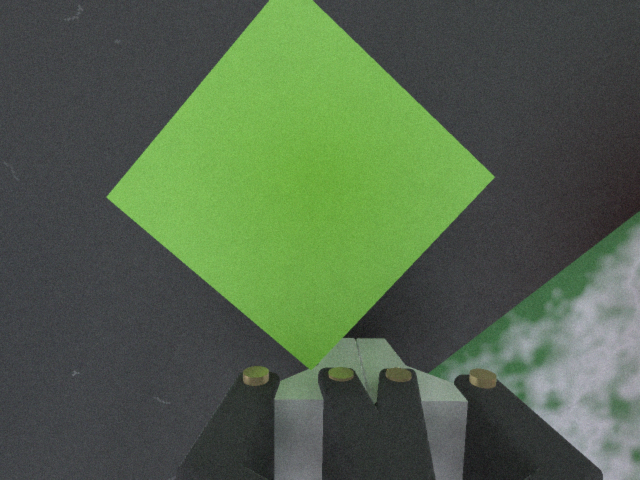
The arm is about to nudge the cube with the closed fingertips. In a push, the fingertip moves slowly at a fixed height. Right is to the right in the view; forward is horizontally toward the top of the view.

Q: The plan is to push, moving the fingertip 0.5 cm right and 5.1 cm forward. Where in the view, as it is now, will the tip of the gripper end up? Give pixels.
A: (378, 172)

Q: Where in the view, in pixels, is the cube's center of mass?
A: (304, 185)

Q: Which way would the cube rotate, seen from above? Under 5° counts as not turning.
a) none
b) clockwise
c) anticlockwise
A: c

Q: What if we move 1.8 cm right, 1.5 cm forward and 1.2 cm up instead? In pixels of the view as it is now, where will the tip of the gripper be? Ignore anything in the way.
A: (446, 345)
